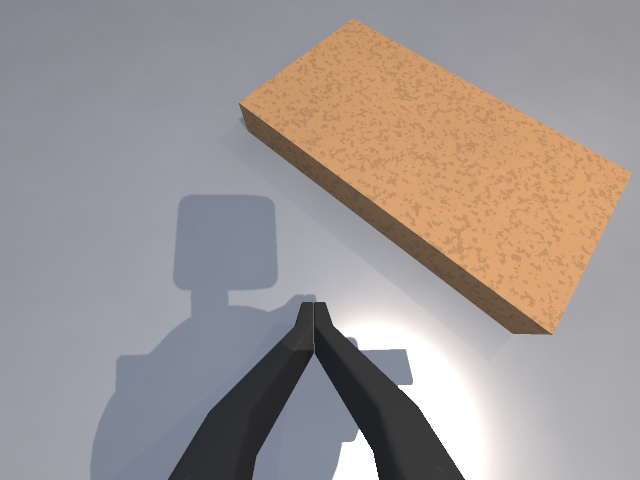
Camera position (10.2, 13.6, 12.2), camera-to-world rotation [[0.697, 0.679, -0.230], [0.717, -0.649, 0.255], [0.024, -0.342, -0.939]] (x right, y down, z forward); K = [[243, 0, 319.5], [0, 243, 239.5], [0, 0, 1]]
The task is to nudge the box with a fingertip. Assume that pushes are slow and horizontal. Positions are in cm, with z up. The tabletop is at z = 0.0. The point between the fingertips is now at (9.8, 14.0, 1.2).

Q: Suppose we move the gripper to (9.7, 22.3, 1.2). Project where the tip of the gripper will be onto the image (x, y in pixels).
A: (426, 197)

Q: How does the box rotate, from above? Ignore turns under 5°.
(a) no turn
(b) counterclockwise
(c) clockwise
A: b
